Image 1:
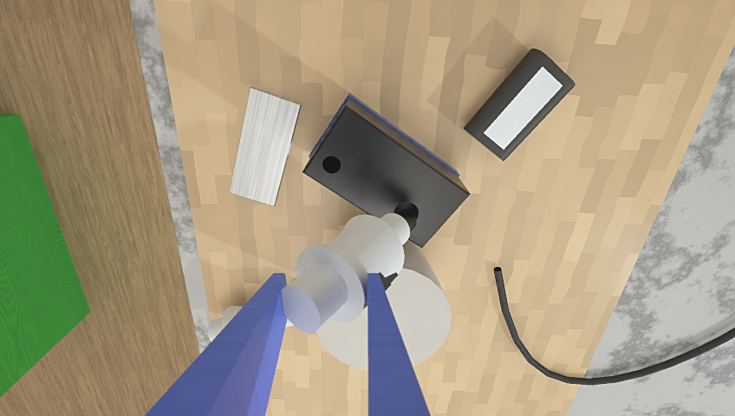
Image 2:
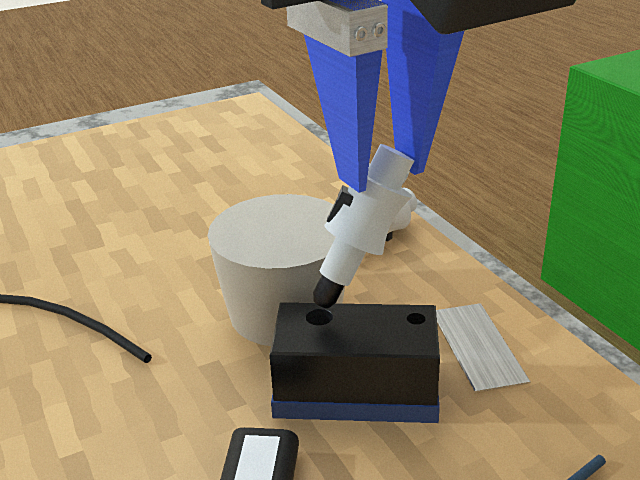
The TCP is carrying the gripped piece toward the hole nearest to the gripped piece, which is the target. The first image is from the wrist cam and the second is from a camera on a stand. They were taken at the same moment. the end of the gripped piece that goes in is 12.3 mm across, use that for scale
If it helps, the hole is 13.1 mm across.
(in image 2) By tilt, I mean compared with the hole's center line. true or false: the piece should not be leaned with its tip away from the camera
false
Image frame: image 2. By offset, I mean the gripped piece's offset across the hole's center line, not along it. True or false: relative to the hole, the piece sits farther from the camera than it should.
False
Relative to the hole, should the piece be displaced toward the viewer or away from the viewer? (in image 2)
Away from the viewer
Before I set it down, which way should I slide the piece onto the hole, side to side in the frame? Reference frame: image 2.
Left
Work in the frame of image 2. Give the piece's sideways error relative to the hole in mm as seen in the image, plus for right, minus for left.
+1.2 mm
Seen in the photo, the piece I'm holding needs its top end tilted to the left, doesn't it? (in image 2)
Yes
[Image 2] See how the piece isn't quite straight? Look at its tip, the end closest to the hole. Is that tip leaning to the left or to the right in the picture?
Left
